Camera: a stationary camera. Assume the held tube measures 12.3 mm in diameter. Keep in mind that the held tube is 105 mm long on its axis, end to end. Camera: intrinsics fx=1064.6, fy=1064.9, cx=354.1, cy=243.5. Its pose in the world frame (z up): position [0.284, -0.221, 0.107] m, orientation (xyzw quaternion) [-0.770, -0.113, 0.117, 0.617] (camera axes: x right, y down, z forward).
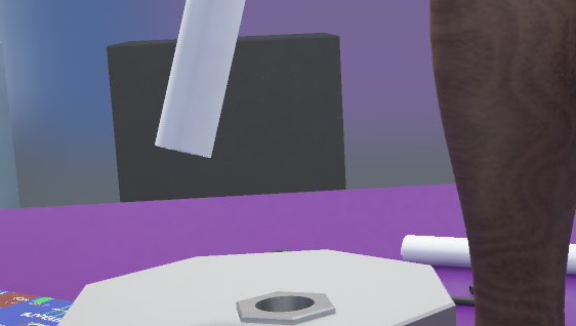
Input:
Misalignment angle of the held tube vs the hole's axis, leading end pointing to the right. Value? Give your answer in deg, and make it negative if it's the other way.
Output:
-16

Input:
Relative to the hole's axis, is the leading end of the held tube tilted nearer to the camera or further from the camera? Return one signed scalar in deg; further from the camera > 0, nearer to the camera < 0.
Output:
-9

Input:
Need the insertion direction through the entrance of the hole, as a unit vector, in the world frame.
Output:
[0.00, 0.00, -1.00]

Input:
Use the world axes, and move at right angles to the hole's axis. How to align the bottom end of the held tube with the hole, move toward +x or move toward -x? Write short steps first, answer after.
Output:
Move to the right ≈ 20.0 mm, along [0.90, 0.43, 0.00]
Move further from the camera ≈ -5.8 mm, along [-0.43, 0.90, 0.00]
x: 20.0 × 0.9 + -5.8 × -0.43 = 20.5 mm
=> +x

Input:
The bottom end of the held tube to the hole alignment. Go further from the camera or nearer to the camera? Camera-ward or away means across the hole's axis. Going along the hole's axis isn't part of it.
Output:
Nearer

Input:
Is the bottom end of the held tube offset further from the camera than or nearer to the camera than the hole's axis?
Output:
Further

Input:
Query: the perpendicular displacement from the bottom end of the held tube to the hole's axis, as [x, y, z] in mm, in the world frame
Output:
[20.5, 3.4, 0.0]

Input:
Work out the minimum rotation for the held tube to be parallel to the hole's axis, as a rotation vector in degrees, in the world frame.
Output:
[15, -11, 0]
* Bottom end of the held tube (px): (182, 151)
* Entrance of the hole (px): (284, 303)
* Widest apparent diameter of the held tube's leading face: 57 px
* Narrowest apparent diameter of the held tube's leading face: 1 px
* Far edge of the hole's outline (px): (283, 296)
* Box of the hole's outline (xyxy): [255, 295, 314, 312]
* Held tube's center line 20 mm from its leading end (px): (202, 61)
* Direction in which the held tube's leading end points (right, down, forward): [-0.22, 0.98, 0.03]
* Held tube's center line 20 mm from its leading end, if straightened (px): (175, 58)
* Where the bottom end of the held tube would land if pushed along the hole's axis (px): (194, 303)
